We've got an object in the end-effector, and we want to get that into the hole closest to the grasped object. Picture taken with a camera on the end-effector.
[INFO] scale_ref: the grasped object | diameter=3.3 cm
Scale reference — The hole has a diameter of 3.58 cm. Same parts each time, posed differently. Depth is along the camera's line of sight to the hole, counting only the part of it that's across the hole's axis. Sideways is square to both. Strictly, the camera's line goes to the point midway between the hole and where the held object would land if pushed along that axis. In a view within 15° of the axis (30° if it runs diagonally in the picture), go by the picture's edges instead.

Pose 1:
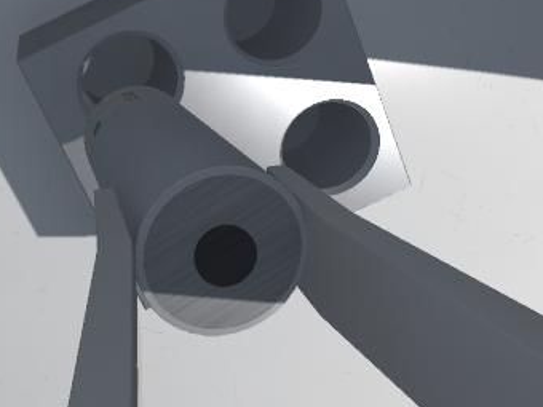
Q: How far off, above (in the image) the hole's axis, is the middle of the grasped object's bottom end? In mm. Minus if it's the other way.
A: -9
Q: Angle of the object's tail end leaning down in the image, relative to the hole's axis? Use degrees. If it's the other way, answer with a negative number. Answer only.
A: -4
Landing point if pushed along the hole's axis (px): (120, 108)

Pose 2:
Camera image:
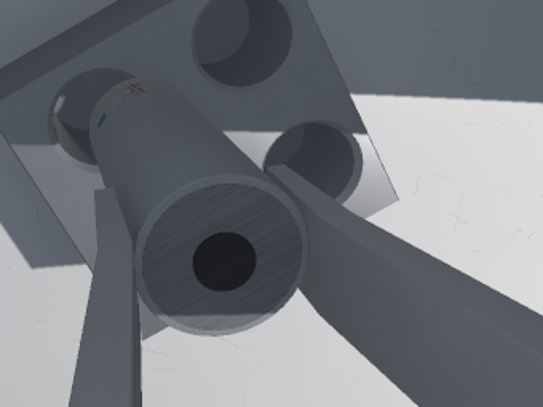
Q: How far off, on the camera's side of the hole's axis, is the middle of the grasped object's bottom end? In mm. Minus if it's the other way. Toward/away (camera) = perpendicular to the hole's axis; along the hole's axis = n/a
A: +2
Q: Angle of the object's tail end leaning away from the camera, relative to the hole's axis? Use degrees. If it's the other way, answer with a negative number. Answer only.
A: 0
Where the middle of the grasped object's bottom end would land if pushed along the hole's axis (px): (127, 103)

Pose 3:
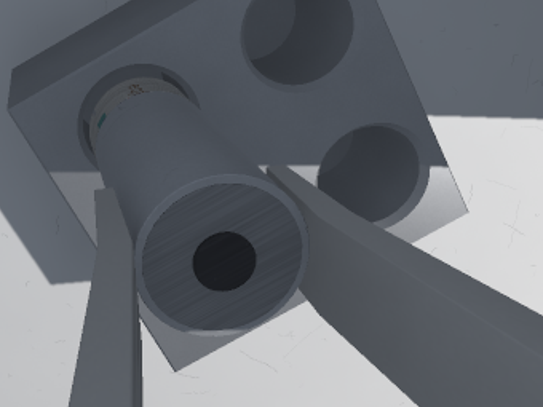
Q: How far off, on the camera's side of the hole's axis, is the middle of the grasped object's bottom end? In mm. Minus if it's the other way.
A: 0
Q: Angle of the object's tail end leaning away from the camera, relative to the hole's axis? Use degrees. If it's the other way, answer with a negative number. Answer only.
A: 0
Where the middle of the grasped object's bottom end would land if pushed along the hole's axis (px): (139, 124)

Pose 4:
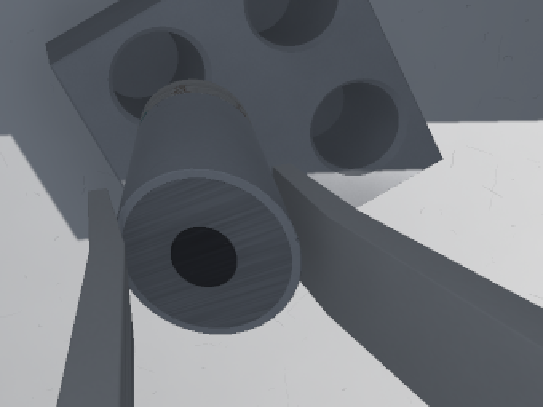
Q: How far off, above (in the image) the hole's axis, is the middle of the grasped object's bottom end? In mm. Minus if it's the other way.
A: -8
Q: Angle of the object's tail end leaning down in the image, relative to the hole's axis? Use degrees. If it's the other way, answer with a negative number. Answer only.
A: +1
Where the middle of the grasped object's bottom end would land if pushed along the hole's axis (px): (163, 99)

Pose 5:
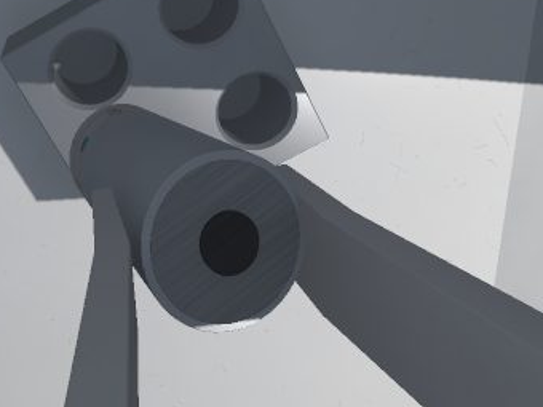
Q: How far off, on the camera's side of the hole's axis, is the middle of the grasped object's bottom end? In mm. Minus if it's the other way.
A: -8
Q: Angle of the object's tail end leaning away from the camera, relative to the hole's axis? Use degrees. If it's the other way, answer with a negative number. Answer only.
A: -8
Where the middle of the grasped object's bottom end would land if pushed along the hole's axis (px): (95, 84)

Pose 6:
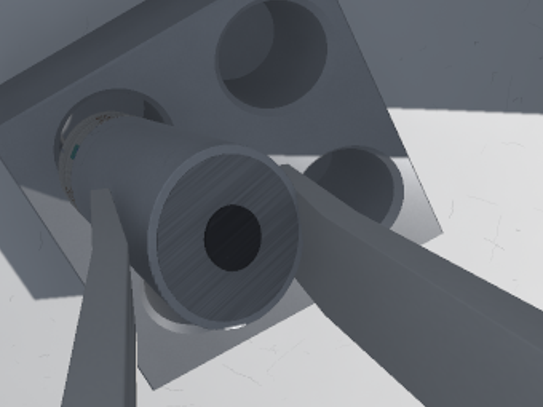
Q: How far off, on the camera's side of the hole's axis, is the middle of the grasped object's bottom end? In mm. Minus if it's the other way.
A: -2
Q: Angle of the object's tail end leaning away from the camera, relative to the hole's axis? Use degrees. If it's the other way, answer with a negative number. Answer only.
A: -9
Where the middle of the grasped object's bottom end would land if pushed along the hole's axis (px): (106, 157)

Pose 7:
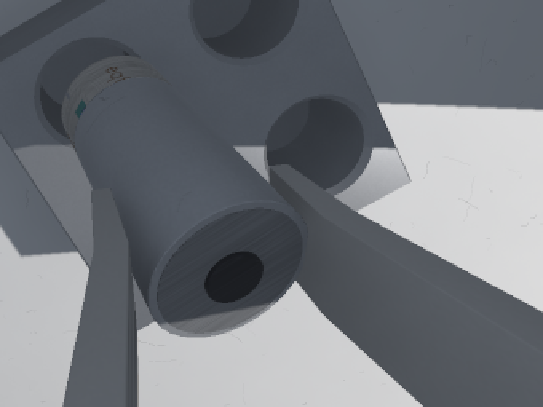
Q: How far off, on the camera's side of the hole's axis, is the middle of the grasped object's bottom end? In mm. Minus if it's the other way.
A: 0
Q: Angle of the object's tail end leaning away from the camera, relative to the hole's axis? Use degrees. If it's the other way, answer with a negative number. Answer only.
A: +14
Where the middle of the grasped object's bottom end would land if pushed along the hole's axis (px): (106, 89)

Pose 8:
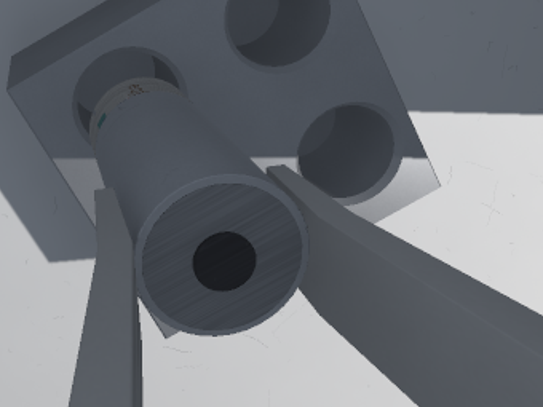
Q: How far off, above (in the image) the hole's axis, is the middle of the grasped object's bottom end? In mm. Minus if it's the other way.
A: -3
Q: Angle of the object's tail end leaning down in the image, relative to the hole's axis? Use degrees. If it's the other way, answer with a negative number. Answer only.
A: 0
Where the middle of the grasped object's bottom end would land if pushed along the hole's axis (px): (132, 112)
